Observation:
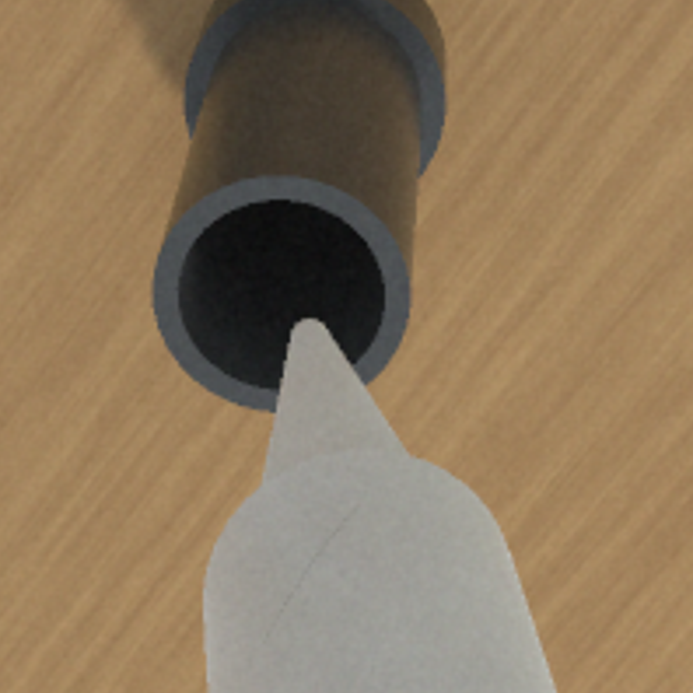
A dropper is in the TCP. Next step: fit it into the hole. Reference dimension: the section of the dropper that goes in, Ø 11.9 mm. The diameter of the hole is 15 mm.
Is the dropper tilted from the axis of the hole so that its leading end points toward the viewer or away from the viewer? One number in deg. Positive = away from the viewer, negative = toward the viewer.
7.1
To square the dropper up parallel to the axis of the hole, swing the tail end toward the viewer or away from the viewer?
Away
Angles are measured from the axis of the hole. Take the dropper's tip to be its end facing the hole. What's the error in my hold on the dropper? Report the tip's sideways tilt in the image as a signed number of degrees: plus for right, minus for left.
-6.2°
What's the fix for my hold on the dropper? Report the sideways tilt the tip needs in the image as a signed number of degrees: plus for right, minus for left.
6.2°
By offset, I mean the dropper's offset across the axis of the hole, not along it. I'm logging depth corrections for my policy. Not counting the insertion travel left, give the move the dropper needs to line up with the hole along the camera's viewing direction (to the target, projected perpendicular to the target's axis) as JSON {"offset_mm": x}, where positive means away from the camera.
{"offset_mm": 5.6}
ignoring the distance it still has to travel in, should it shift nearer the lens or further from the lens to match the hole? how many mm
further from the lens, 5.6 mm
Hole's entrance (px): (281, 296)
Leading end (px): (309, 336)
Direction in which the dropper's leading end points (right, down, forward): [-0.12, -0.21, 0.97]
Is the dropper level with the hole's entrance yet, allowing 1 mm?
No
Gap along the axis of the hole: 17.7 mm
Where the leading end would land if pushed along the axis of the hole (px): (324, 230)
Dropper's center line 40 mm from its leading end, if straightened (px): (261, 672)
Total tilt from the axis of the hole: 9.4°
